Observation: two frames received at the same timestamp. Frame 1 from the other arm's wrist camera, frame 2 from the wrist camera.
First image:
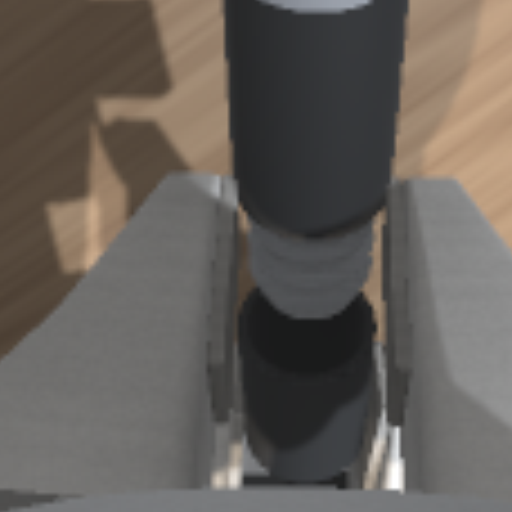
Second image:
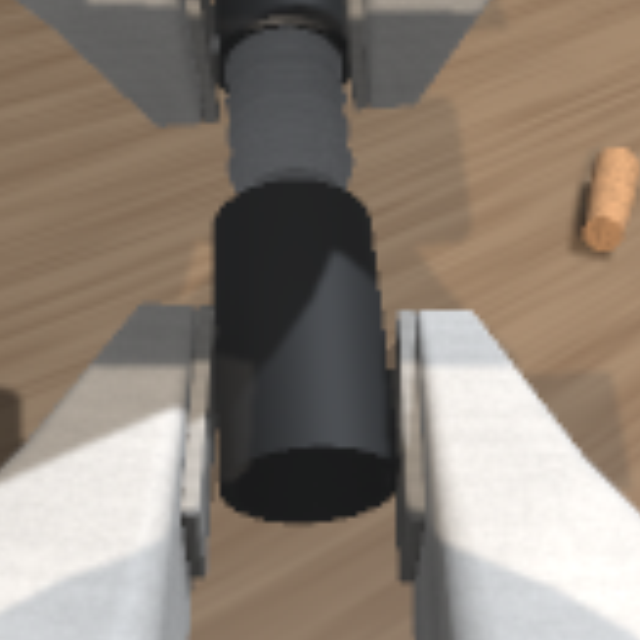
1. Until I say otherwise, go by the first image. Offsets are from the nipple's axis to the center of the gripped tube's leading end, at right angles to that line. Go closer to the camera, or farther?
Farther.
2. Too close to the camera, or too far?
Too close.
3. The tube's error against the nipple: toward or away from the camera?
Toward
